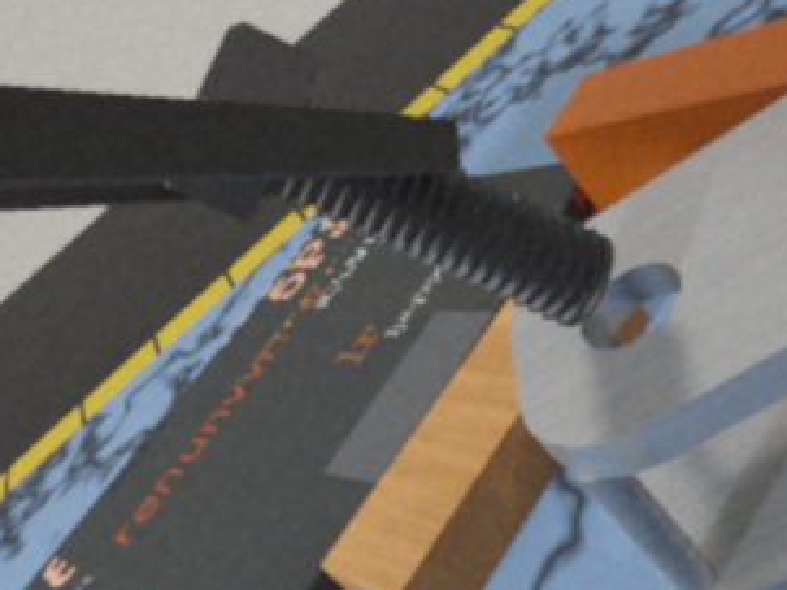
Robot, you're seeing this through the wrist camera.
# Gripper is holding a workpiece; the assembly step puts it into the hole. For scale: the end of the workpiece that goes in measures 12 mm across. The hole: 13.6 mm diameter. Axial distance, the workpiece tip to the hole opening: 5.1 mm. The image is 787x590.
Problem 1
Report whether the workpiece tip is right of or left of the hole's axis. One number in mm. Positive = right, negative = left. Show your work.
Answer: Bottom at [588, 282], hole at [630, 304]
Gap along the axis ≈ 5.1 mm
Pushed straight in, it lands at [612, 311]
Its miss has a component of 18.1 px left
Scale that way ≈ 8.59 px/mm
Offset = 18.1 / 8.59 = 2.1 mm
=> -2.1
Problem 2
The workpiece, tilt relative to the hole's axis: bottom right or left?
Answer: Right
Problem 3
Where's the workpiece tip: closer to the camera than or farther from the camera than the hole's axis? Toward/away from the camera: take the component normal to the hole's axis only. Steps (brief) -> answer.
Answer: Bottom at [588, 282], hole at [630, 304]
Gap along the axis ≈ 5.1 mm
Pushed straight in, it lands at [612, 311]
Its miss has a component of 5.7 px farther from the camera
Scale that way ≈ 4.7 px/mm
Offset = 5.7 / 4.7 = 1.2 mm
=> Farther
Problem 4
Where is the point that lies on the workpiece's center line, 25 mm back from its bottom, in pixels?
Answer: [395, 194]
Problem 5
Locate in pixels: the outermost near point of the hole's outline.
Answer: [651, 330]
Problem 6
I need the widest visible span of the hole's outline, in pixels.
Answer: 117 px
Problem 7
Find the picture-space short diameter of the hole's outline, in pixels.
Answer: 64 px
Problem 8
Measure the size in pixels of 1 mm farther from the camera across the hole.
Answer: 4.7
